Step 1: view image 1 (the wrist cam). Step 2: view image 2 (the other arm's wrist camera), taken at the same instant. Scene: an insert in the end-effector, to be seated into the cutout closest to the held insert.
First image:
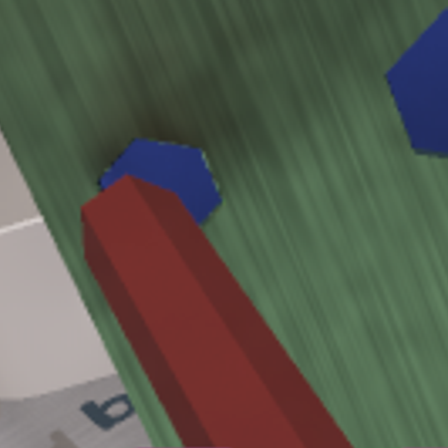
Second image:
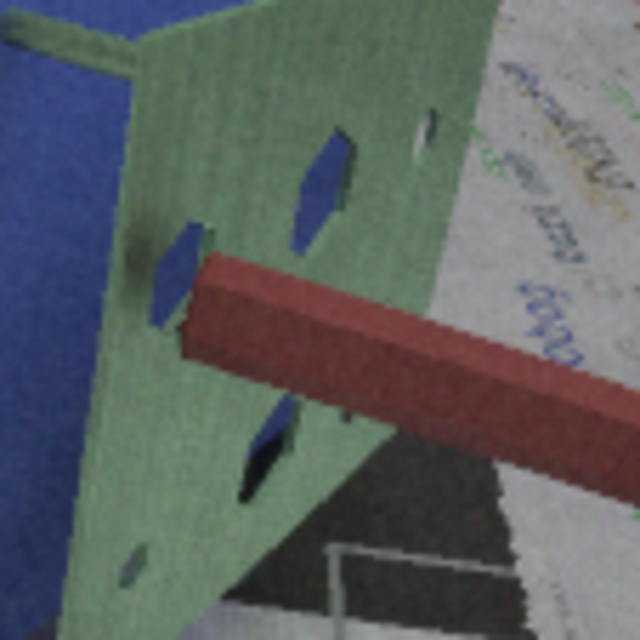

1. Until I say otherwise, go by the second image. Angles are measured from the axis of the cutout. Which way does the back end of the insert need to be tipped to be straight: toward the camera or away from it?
The back end needs to be tipped toward the camera.
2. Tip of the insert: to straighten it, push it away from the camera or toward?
Away
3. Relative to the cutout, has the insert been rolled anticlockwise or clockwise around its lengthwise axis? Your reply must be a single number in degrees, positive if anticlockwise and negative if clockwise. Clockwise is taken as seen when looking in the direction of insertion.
-20
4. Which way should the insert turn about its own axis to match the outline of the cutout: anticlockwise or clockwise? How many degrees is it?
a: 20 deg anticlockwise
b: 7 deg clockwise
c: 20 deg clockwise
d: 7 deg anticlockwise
a
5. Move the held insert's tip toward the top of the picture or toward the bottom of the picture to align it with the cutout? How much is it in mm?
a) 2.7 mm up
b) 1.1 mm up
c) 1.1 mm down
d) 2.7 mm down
a
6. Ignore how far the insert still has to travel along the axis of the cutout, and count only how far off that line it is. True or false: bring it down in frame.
False
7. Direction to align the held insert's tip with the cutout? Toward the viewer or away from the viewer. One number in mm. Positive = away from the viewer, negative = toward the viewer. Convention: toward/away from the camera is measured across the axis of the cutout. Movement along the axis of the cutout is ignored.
+3.7
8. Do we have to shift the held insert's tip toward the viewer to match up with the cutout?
No
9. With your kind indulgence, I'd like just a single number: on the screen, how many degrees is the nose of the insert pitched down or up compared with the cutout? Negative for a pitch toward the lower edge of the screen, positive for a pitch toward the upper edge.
-5°
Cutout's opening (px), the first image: (160, 194)
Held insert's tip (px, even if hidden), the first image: (127, 222)
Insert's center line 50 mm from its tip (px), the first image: (238, 404)
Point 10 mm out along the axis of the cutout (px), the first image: (153, 227)
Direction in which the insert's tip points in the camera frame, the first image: [-0.34, -0.36, 0.87]
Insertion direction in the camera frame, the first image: [0.00, -0.41, 0.91]
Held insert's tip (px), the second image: (190, 302)
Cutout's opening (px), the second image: (183, 277)
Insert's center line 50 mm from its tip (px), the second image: (552, 420)
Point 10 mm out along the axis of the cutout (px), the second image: (247, 303)
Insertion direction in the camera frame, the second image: [-0.79, -0.39, 0.47]
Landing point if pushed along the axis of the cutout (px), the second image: (164, 292)
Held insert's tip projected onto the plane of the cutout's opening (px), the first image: (131, 208)
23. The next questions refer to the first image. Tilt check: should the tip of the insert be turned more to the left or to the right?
right
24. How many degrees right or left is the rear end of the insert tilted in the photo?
19° right.
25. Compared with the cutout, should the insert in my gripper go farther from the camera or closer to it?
It should go closer to the camera.
